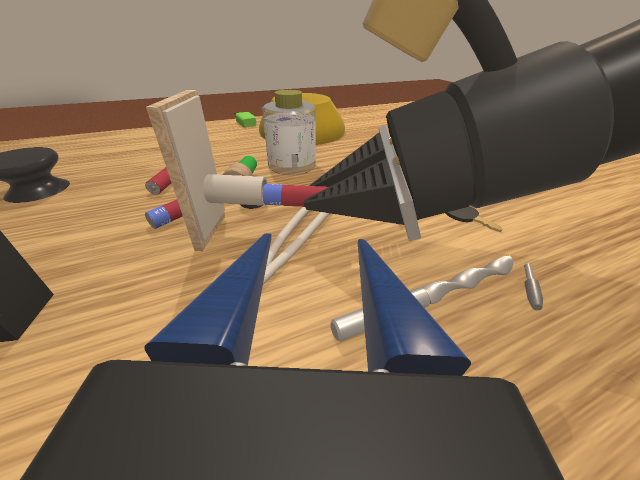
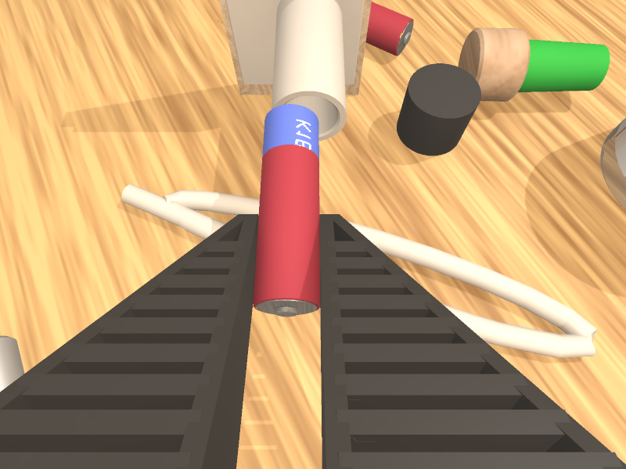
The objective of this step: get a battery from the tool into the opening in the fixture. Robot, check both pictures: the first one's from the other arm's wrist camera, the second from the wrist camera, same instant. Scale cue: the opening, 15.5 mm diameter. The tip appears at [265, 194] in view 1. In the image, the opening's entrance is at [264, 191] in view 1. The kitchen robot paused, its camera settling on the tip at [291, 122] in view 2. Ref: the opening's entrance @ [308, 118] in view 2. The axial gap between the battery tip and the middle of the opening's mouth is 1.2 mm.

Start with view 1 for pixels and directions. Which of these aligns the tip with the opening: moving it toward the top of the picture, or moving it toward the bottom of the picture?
up
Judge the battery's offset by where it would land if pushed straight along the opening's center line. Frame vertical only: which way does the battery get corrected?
Toward the top
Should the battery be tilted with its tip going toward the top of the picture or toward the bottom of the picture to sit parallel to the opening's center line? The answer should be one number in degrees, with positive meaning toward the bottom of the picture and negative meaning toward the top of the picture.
0.0
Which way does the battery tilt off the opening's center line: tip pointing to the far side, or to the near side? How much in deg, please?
0.0°
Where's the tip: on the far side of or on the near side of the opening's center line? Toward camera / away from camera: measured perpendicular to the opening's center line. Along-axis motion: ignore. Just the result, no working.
near side
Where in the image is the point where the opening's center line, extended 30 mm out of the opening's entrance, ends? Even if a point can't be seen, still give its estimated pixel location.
[307, 193]
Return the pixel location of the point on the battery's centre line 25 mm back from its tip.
[300, 196]
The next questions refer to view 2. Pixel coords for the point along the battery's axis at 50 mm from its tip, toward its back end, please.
[286, 308]
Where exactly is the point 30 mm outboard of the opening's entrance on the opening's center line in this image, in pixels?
[308, 219]
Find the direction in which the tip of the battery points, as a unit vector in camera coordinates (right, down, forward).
[0.00, -0.91, 0.41]
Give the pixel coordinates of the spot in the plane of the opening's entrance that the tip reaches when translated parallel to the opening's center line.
[291, 118]
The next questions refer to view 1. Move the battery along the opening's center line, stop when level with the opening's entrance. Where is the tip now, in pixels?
[263, 194]
